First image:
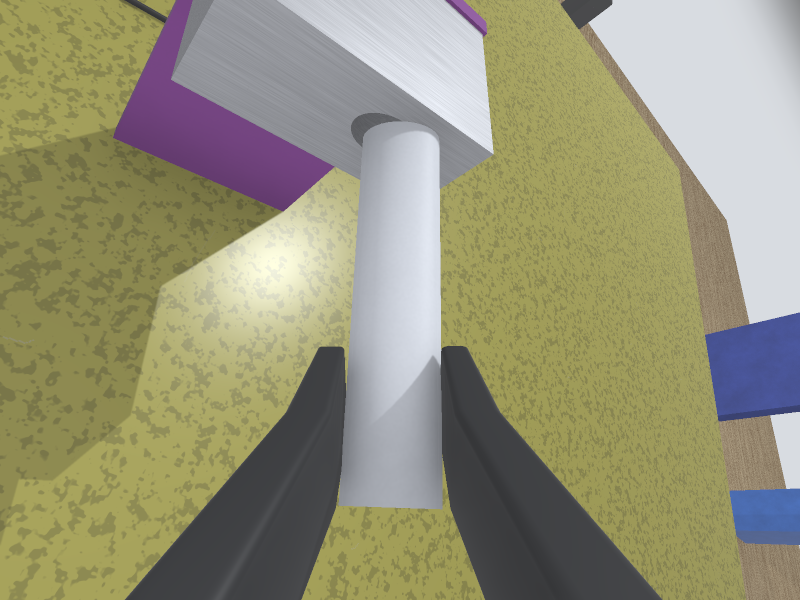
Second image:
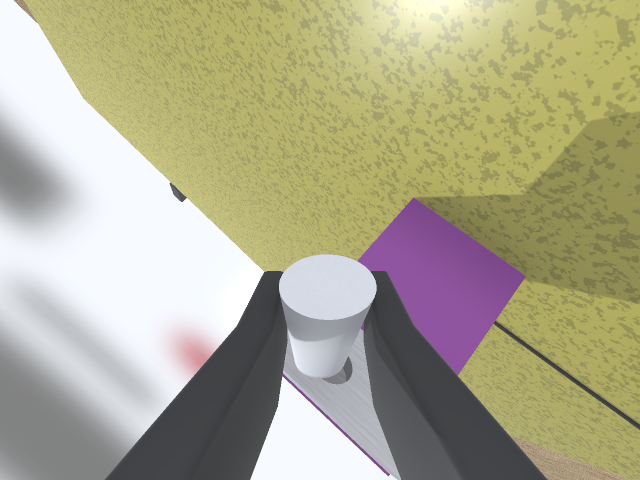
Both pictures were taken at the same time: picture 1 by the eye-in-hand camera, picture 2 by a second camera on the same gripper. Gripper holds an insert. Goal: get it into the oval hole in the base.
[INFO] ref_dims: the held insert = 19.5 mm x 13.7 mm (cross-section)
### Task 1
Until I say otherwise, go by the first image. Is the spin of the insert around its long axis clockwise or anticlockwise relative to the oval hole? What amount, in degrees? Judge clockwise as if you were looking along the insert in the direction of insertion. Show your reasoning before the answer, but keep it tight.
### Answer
Across its leading end, its midline runs from (363, 140) to (438, 141)
Matched to the oval hole, that would run from (371, 122) to (428, 157)
So it's rolled about 41° anticlockwise
Final answer: Anticlockwise, 41 degrees
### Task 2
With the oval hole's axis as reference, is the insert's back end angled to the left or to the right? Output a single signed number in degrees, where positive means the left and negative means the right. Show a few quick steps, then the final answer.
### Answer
Leading end at (401, 140)
50 mm back along its center line: (395, 324)
If it were straight, that would be at (400, 322)
The difference has a component of 4.2 px to the left
At about 4.66 px/mm, that's 4.2 / 4.66 = 0.9 mm
Its back end leans asin(0.9 / 50) = 1° that way, so its leading end points to the right
Final answer: 1
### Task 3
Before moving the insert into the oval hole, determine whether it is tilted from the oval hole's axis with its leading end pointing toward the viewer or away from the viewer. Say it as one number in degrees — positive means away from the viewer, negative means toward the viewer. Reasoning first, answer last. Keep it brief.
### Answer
Leading end at (401, 140)
50 mm back along its center line: (395, 324)
If it were straight, that would be at (400, 322)
The difference has a component of 2.7 px away from the viewer
At about 1.74 px/mm, that's 2.7 / 1.74 = 1.6 mm
Its back end leans asin(1.6 / 50) = 2° that way, so its leading end points toward the viewer
Final answer: -2
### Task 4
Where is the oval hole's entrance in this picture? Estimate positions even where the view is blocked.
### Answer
(386, 137)
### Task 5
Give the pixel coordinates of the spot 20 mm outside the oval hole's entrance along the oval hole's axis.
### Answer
(384, 202)
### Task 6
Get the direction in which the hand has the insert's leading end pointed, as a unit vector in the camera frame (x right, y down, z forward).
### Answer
[0.03, -0.92, 0.39]
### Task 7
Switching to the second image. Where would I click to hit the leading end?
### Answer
(319, 359)
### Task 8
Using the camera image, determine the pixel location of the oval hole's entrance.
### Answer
(329, 361)
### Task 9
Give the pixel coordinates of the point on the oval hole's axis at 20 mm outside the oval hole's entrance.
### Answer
(331, 353)
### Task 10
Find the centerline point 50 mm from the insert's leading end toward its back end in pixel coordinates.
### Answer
(323, 329)
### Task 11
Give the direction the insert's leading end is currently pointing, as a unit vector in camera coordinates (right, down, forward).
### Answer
[-0.02, 0.45, 0.89]
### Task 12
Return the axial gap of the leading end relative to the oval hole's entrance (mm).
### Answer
0.4 mm
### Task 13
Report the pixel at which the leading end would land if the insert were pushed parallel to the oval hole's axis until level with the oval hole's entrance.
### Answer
(319, 359)
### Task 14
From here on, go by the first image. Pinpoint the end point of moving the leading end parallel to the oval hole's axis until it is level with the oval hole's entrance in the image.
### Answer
(401, 139)
